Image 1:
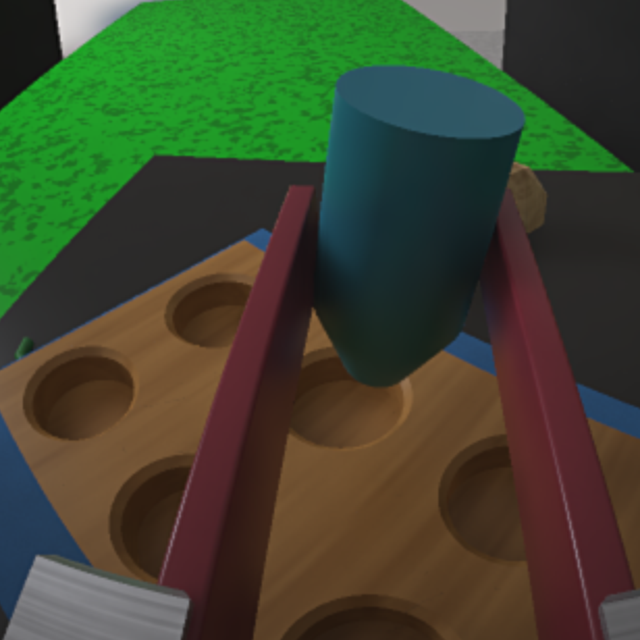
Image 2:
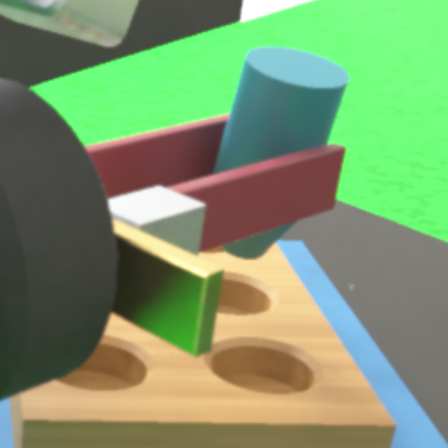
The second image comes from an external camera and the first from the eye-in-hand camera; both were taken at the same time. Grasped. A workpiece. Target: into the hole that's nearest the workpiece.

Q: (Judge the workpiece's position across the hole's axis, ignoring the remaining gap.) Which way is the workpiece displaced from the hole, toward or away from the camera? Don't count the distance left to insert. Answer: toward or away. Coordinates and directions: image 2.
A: toward
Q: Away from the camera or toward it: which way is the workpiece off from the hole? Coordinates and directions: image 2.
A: toward
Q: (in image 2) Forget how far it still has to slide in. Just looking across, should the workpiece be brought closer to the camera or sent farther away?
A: farther away
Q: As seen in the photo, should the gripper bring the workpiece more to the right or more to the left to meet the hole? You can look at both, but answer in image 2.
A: It should bring it more to the left.
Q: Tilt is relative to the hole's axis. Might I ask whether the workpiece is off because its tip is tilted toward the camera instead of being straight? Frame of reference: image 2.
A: No
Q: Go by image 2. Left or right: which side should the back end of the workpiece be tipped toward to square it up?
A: Left
